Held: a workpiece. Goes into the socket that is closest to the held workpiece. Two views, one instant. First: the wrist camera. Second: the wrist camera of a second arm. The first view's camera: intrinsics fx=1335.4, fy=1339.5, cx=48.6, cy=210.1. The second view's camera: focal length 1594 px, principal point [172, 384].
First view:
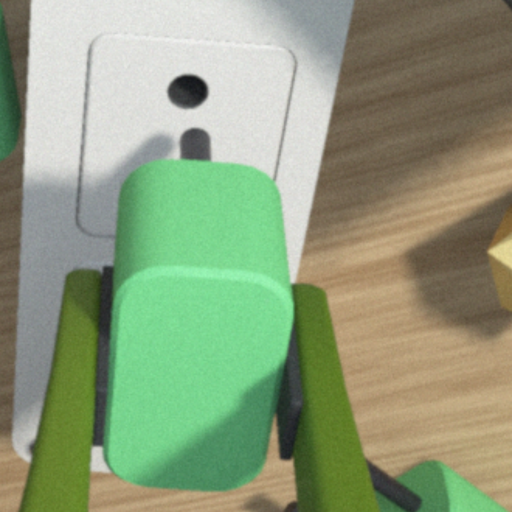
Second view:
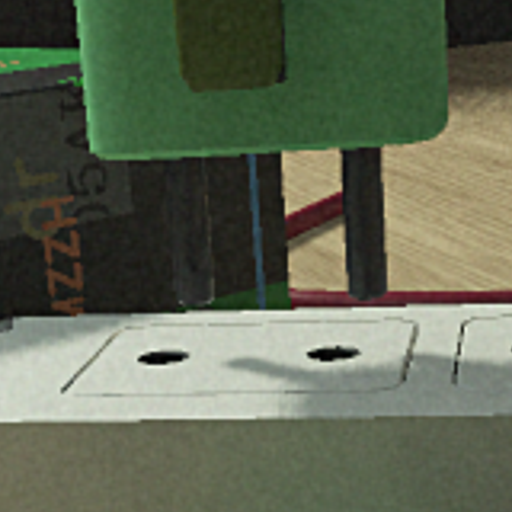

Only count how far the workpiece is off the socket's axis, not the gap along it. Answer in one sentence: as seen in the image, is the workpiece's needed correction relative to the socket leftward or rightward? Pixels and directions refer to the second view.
Its needed correction is leftward.

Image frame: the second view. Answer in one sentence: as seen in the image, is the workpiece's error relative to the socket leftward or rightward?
Its error is rightward.

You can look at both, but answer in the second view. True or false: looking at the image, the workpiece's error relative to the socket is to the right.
True

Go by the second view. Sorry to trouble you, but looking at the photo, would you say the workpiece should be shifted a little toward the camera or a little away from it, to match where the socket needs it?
toward

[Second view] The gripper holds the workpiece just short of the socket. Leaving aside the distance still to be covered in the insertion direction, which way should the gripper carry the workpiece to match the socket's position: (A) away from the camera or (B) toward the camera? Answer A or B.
B

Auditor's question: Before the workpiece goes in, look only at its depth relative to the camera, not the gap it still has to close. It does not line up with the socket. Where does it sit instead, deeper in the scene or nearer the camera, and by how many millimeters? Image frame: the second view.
Deeper in the scene, 0.8 mm
